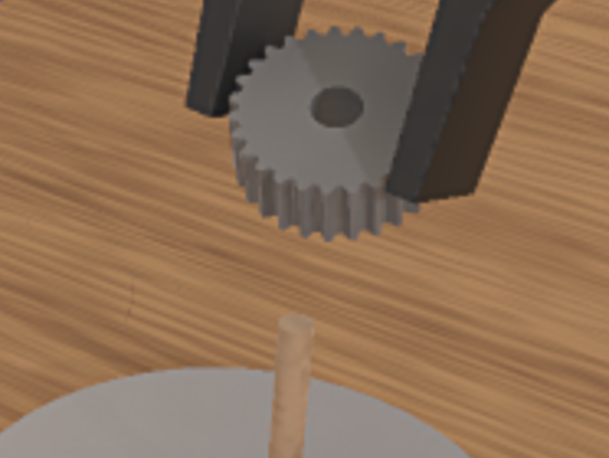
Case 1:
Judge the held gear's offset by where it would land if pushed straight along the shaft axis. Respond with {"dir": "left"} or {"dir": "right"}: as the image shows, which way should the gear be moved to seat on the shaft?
{"dir": "left"}
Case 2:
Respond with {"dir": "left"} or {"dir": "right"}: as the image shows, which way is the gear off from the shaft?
{"dir": "right"}
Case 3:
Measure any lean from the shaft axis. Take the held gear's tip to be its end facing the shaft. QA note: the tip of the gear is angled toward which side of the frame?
Right
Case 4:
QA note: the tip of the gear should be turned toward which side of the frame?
Left
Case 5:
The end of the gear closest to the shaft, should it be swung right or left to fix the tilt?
It should be swung left.
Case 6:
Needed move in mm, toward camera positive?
-2.5 mm
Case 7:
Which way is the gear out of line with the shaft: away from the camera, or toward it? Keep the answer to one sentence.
It is out of line toward the camera.
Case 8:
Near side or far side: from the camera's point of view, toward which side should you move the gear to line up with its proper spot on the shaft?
Far side
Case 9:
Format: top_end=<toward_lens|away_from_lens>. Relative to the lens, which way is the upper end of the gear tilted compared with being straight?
top_end=toward_lens
